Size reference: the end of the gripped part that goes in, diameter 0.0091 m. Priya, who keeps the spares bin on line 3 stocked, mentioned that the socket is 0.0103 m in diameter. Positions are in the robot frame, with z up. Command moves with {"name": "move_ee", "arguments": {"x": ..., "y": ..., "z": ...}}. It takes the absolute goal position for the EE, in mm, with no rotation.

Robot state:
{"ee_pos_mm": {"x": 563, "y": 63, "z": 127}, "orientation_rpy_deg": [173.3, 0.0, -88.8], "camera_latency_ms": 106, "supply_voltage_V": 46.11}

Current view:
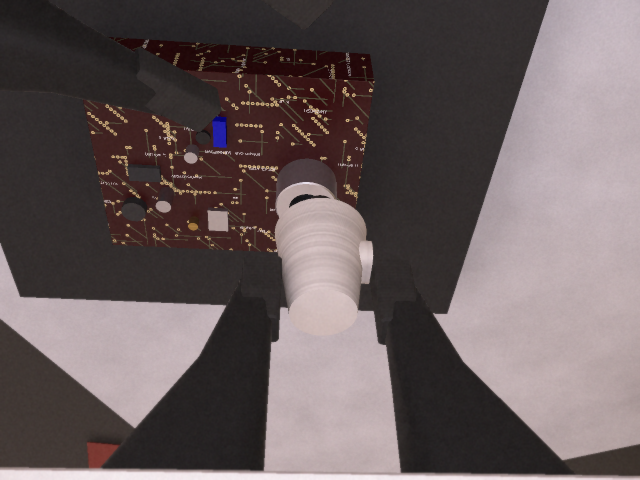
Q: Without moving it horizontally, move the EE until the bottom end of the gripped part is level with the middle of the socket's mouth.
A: {"name": "move_ee", "arguments": {"x": 563, "y": 63, "z": 116}}

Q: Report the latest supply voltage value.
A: 46.11 V

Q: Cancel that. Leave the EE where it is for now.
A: {"name": "move_ee", "arguments": {"x": 563, "y": 63, "z": 127}}
